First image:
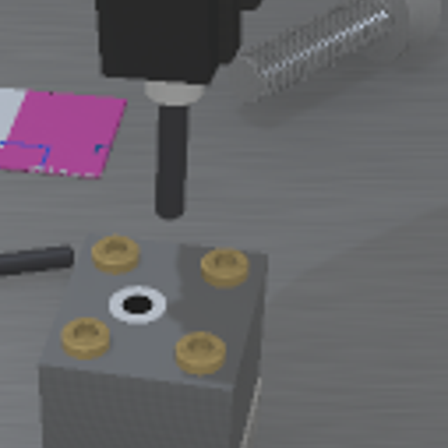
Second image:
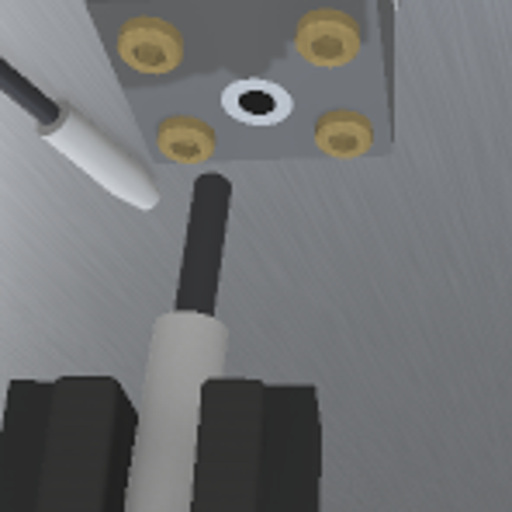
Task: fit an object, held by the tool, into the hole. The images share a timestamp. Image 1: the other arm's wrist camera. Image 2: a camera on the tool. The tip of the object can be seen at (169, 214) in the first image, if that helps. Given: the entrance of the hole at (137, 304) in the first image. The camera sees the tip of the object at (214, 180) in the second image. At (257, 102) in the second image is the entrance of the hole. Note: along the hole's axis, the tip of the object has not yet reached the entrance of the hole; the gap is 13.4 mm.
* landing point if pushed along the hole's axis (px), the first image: (167, 294)
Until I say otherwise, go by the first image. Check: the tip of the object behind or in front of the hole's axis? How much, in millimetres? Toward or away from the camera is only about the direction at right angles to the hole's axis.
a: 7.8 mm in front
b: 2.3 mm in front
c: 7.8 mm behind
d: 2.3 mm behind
d
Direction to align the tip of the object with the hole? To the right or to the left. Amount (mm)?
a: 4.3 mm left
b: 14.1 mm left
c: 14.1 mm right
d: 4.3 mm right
a
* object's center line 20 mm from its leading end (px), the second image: (188, 347)
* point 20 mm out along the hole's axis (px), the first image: (137, 182)
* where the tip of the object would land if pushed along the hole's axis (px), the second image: (223, 81)
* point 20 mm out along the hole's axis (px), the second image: (245, 250)
